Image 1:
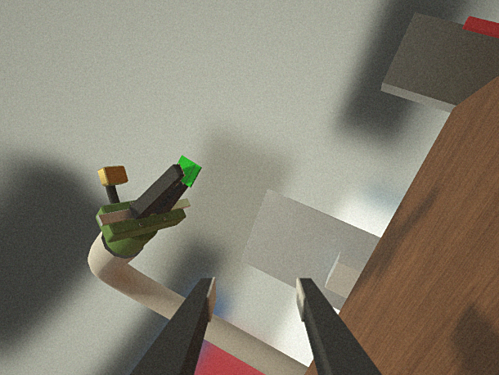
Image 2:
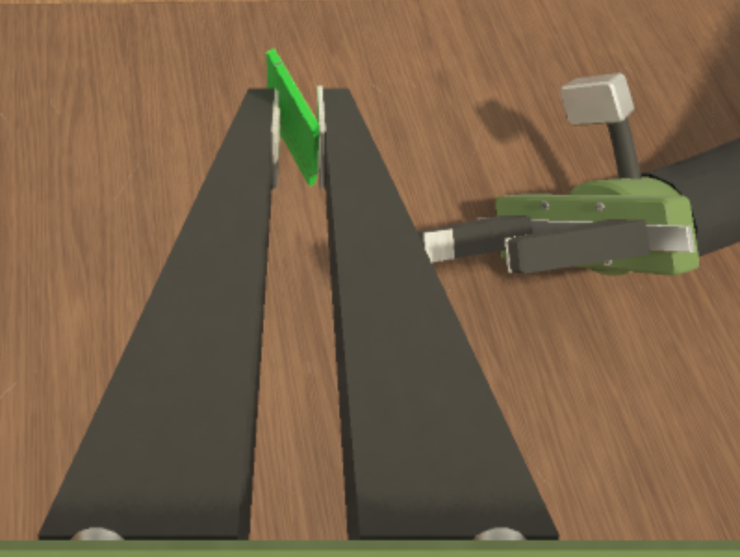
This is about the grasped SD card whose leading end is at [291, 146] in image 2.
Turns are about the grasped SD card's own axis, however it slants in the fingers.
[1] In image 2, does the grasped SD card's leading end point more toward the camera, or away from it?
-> Away
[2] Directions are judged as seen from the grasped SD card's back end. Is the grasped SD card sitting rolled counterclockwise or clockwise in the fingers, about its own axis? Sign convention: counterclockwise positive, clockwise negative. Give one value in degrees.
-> 28
